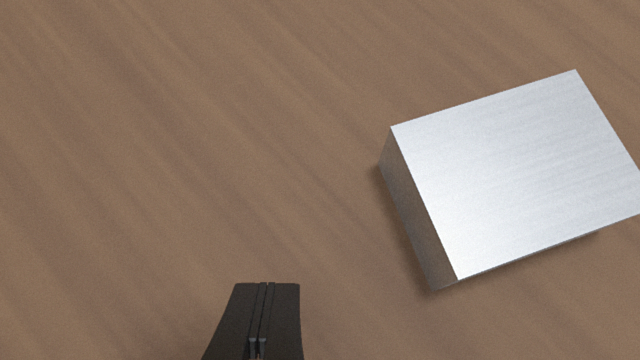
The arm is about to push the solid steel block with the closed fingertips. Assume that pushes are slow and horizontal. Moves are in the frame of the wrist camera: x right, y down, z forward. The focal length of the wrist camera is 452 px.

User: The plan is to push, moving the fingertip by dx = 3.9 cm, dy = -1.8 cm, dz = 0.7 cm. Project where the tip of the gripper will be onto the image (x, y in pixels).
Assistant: [436, 207]

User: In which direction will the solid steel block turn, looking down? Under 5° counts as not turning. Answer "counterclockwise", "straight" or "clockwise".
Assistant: straight
